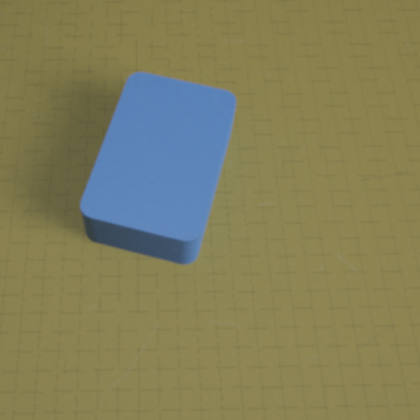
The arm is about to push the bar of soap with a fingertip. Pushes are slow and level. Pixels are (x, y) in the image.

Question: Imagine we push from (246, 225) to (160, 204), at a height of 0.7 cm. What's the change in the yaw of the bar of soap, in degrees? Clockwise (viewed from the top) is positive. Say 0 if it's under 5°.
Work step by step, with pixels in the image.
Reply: In the image, it goes mostly left.
The center of mass is at (161, 164). Projected to the push's height, it's at (161, 170).
The push's line passes below the center of mass.
Pushing left, below the center of mass, turns it clockwise.
Answer: 30
